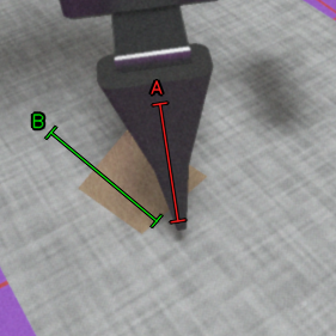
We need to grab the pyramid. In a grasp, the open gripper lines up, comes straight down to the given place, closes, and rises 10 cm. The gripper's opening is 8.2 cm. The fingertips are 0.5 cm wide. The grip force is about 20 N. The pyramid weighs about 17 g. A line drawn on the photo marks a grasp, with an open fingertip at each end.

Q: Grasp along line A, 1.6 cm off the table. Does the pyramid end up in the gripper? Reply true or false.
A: false
